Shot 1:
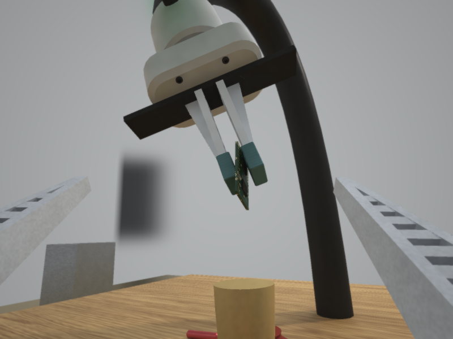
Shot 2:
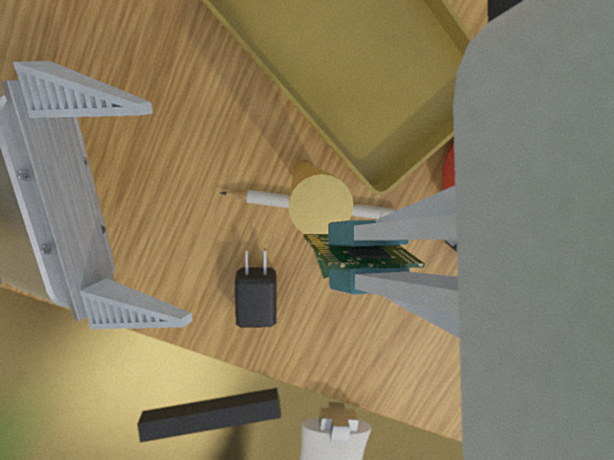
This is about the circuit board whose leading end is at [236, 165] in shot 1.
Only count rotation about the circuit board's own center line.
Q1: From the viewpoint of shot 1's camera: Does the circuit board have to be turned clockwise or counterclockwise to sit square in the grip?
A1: Counterclockwise
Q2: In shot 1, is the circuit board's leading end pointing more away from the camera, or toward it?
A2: Toward
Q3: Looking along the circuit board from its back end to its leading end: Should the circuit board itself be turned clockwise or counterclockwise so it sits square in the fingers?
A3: Clockwise
